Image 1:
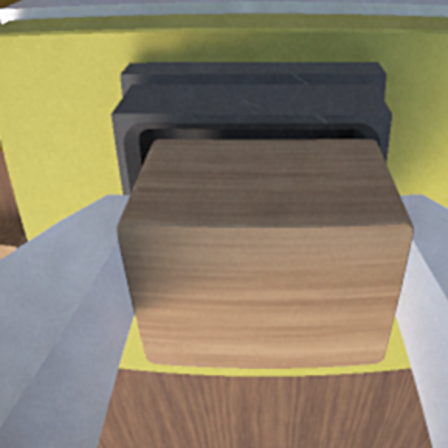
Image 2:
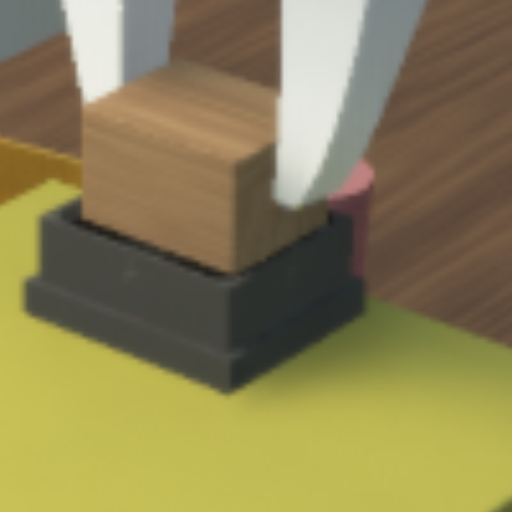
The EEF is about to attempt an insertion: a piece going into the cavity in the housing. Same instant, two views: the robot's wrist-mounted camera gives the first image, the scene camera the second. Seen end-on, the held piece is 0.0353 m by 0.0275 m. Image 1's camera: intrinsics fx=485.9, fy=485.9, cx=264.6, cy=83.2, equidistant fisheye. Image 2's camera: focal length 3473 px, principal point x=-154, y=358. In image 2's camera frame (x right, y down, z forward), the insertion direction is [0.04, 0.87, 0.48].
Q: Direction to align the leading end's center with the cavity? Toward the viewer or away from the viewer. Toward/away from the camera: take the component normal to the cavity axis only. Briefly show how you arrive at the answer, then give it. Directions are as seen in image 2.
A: Image 2: leading end at x=204, y=219, cavity at x=195, y=217
Image 1: leading end at x=265, y=212, cavity at x=251, y=212
Let g be the gap along the axis, d the offset away from image 2's camera, and s the offset to the right in image 2
s ≈ 1.7 mm
In image 2 it looks -0.5 mm out along the axis: 0.89 g + 0.45 d = -0.5
In image 1 it looks 0.0 mm out along the axis: 0.58 g - 0.61 d - 0.53 s = 0.0
Solving: g = 0.1 mm, d = -1.4 mm
Answer: away
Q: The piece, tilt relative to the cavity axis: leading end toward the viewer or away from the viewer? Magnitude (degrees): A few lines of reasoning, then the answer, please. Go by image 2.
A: Leading end at x=204, y=219
20 mm back along its center line: x=206, y=118
If it were straight, that would be at x=206, y=118
The difference has a component of 0.0 px toward the viewer
At about 2.41 px/mm, that's 0.0 / 2.41 = 0.0 mm
Its tail end leans asin(0.0 / 20) = 0° that way
Answer: 0°
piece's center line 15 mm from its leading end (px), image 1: x=265, y=273
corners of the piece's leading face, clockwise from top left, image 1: x=151, y=138, x=378, y=138, x=361, y=270, x=168, y=270
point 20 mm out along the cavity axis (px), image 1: x=248, y=297
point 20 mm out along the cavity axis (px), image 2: x=196, y=115
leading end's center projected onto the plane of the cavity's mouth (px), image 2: x=204, y=220
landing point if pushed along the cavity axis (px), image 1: x=265, y=212
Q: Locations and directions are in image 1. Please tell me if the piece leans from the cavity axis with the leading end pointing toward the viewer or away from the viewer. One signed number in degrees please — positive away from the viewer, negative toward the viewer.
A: 0
